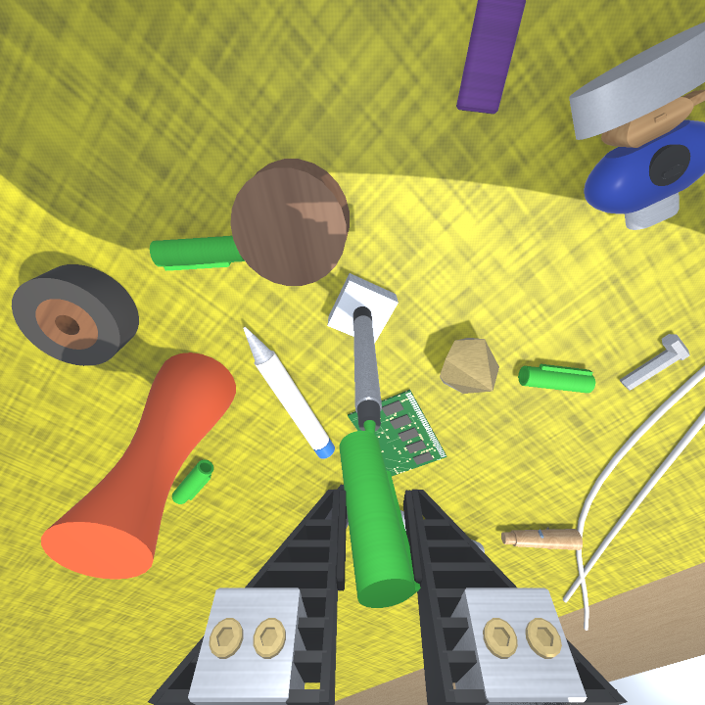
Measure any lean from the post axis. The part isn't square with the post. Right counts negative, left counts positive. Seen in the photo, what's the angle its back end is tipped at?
-7°
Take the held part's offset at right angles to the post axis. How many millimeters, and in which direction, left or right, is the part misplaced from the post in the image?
3.8 mm, left
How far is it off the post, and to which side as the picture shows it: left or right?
3.8 mm to the left
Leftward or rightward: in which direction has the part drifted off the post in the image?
Leftward
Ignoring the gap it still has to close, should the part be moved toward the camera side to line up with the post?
No
